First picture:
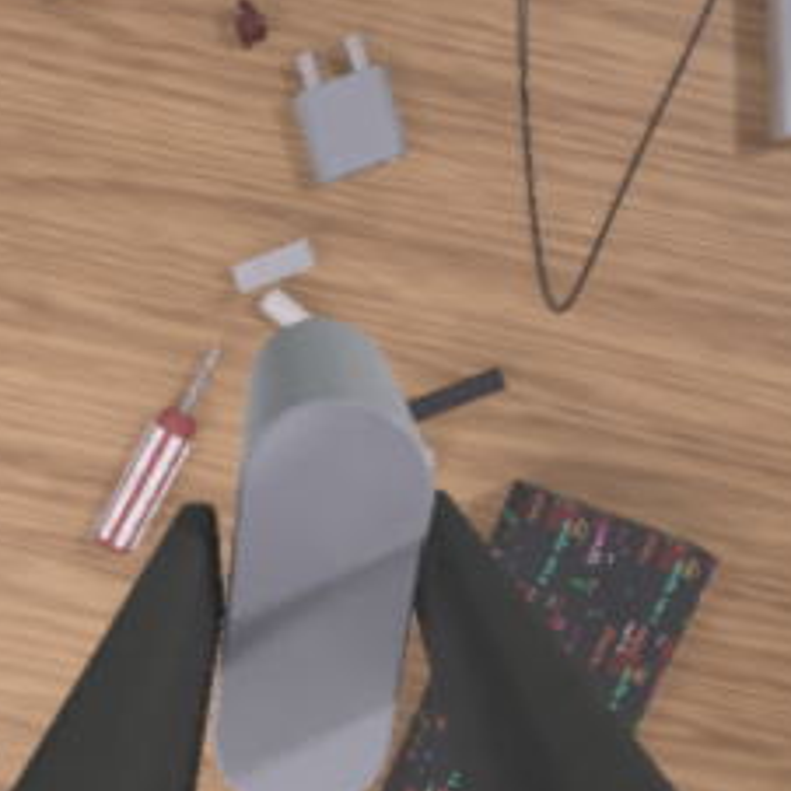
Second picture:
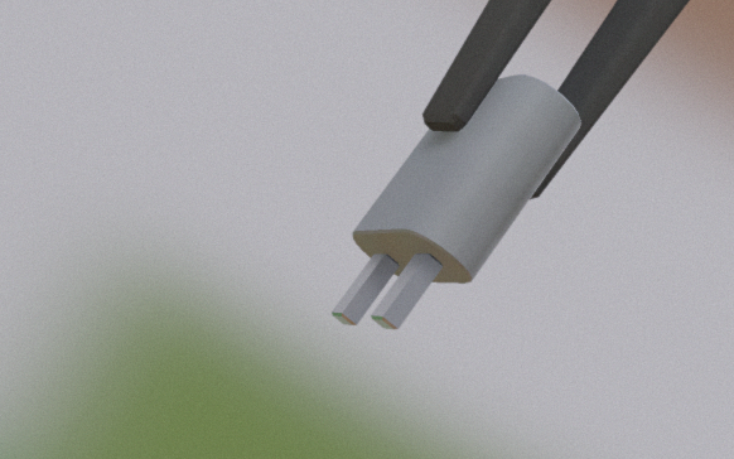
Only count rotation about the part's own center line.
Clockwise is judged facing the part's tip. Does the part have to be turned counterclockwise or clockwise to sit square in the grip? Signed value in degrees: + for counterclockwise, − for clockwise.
-10
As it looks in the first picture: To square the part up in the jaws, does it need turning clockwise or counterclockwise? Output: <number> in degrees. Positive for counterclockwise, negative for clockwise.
10
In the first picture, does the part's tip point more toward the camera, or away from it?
Away
